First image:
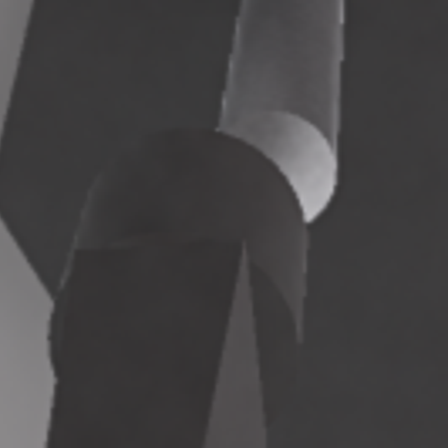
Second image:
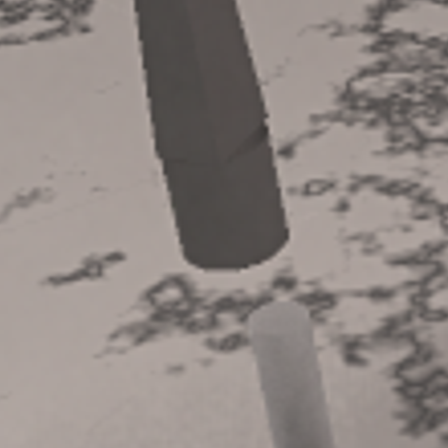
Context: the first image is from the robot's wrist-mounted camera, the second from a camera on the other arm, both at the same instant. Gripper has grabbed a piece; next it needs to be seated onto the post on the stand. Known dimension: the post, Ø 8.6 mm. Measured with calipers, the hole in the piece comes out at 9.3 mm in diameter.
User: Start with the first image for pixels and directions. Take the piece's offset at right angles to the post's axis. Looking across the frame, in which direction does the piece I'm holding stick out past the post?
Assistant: To the left.
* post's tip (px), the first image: (273, 172)
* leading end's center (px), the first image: (195, 235)
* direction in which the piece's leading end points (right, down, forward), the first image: [0.01, -0.60, 0.80]
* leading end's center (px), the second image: (235, 244)
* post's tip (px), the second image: (278, 318)
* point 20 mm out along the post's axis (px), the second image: (252, 191)
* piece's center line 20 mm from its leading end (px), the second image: (208, 113)
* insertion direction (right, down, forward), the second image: [0.11, 0.83, 0.54]
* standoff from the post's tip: 11.1 mm
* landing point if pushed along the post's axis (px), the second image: (250, 312)
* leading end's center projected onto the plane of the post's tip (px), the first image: (207, 170)
